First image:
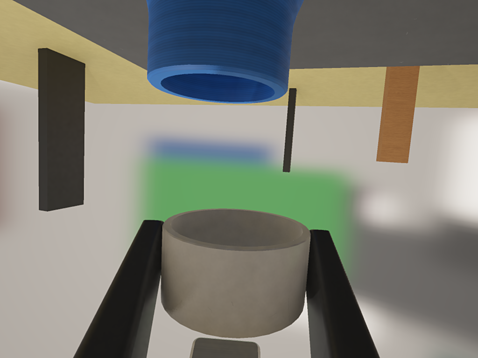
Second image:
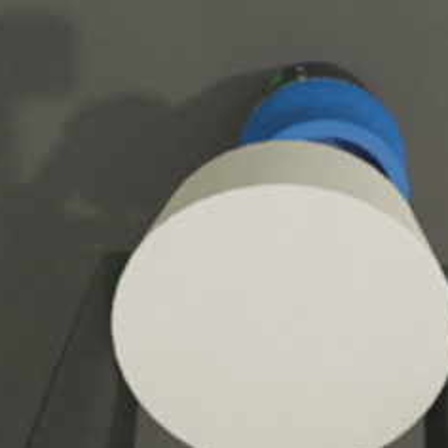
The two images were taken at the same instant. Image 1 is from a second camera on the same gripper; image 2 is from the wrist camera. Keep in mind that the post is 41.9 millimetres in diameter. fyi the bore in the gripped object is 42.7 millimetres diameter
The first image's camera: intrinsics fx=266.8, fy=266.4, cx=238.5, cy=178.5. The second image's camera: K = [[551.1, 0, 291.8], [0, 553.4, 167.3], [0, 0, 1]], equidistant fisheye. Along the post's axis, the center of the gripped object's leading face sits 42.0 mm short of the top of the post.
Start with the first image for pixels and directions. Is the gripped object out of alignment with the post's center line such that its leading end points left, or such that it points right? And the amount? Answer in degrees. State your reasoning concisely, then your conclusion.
Leading end at (236, 223)
20 mm back along its center line: (233, 281)
If it were straight, that would be at (233, 281)
The difference has a component of 0.4 px right
At about 2.95 px/mm, that's 0.4 / 2.95 = 0.1 mm
Its tail end leans asin(0.1 / 20) = 0° that way
=> 0°
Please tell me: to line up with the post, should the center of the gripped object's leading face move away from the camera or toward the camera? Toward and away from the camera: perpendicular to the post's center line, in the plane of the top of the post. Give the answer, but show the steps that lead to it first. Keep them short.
The first image: leading end at (236, 223), post at (218, 90)
The second image: leading end at (287, 275), post at (324, 205)
Let g be the gap along the axis, d the offset away from the first image's camera, and s the offset to the right in the first image
s ≈ 8.3 mm
In the first image it looks 41.3 mm out along the axis: 0.98 g + 0.22 d - 0.01 s = 41.3
In the second image it looks 11.2 mm out along the axis: 0.35 g - 0.92 d - 0.18 s = 11.2
Solving: g = 41.8 mm, d = 2.1 mm
=> toward
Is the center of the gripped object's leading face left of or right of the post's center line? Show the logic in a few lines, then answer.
Leading end at (236, 223), post at (218, 90)
Gap along the axis ≈ 42.0 mm
Pushed straight on, it lands at (245, 94)
Its miss has a component of 26.7 px right
Scale that way ≈ 3.21 px/mm
Offset = 26.7 / 3.21 = 8.3 mm
=> right
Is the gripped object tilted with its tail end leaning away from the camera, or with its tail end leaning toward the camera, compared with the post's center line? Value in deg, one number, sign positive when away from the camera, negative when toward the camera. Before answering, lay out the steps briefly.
Leading end at (236, 223)
20 mm back along its center line: (233, 281)
If it were straight, that would be at (233, 281)
The difference has a component of 0.2 px away from the camera
At about 1.41 px/mm, that's 0.2 / 1.41 = 0.1 mm
Its tail end leans asin(0.1 / 20) = 0° that way
=> 0
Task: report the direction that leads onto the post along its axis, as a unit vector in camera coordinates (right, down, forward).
[0.06, -0.99, -0.09]
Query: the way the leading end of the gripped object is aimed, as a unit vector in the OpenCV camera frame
[0.06, -0.99, -0.10]
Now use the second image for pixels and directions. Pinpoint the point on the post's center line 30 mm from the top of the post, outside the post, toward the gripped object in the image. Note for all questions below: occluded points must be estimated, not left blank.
(331, 258)
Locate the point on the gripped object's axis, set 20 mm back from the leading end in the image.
(283, 339)
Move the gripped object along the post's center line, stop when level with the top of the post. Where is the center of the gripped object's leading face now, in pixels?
(291, 194)
